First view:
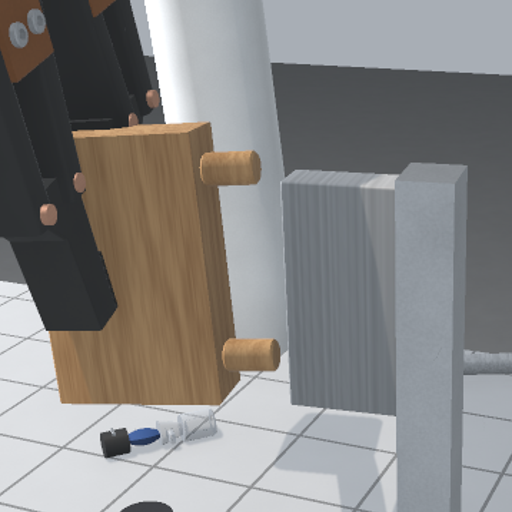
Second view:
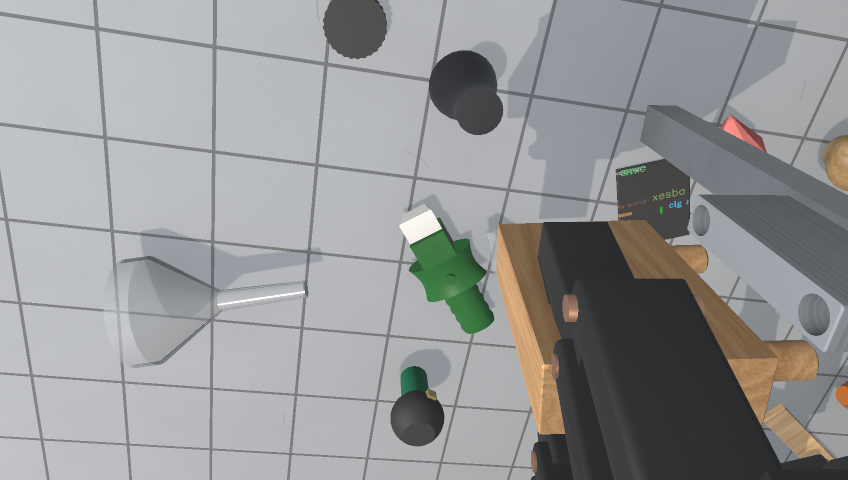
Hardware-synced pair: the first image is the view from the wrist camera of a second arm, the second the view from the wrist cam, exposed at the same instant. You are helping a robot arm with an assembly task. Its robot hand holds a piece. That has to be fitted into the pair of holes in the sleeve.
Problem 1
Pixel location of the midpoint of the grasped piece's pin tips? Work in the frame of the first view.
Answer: (267, 263)
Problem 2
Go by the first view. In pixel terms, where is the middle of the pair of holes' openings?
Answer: (292, 289)
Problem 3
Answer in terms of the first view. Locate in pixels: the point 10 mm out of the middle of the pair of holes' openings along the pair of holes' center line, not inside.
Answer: (255, 286)
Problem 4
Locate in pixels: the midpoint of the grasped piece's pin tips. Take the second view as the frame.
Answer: (746, 301)
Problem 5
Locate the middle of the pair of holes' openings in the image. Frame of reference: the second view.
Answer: (748, 260)
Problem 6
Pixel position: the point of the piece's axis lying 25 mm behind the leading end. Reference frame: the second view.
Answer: (644, 304)
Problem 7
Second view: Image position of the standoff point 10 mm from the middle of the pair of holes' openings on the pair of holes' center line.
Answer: (711, 260)
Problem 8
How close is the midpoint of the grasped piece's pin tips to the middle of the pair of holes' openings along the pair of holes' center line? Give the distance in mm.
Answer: 4.1 mm
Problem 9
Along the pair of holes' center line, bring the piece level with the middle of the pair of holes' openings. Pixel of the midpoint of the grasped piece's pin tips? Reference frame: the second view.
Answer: (762, 301)
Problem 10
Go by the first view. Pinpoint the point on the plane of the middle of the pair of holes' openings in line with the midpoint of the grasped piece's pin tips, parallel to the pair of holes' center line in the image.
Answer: (282, 265)
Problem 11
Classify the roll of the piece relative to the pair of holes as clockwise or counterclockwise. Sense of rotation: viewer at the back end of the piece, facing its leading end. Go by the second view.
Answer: Counterclockwise
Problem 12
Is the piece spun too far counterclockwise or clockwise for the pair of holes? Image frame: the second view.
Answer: Counterclockwise
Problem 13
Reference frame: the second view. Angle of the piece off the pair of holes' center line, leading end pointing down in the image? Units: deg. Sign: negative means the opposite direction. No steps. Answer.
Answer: -1
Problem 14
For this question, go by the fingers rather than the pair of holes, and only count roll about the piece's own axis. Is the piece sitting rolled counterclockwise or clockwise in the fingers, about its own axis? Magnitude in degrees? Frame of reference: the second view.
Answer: 15 degrees counterclockwise
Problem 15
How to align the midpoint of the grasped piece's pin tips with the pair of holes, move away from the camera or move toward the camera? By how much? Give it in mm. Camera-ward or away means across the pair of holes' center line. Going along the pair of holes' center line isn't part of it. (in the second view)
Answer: 4.2 mm away
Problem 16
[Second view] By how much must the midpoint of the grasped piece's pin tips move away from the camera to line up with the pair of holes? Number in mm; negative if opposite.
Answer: 4.2
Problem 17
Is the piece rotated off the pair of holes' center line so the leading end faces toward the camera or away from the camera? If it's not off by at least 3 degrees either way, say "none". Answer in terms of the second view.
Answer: Toward
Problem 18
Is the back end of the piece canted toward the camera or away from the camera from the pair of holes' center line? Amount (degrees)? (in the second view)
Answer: 6 degrees away
